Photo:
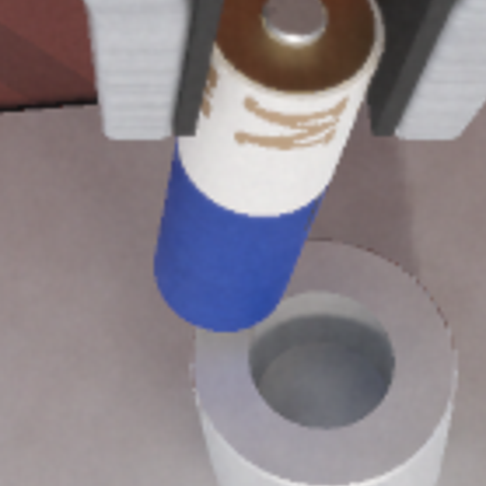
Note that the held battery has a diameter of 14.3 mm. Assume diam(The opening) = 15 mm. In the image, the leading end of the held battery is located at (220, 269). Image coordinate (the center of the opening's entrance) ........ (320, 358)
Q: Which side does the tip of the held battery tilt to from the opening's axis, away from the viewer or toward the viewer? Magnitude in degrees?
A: 1° away
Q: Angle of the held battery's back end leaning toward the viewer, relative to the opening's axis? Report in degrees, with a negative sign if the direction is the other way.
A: 1
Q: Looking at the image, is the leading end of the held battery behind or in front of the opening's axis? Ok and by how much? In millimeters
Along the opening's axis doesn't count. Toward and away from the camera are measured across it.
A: 9.5 mm behind
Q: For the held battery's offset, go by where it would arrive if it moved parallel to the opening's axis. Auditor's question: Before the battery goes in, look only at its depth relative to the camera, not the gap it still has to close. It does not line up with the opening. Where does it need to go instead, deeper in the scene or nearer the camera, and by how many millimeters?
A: Nearer the camera, 9.5 mm
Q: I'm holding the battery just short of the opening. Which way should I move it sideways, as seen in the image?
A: Right.
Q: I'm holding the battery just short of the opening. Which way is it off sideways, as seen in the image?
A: Left.
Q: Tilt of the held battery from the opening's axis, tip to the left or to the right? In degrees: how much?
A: 10° left
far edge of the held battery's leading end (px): (214, 208)
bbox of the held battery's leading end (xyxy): [153, 209, 287, 332]
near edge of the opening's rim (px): (329, 429)
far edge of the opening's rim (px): (312, 292)
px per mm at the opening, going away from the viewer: 9.2
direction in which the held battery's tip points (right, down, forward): [0.00, 0.51, 0.86]
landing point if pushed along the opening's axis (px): (222, 281)
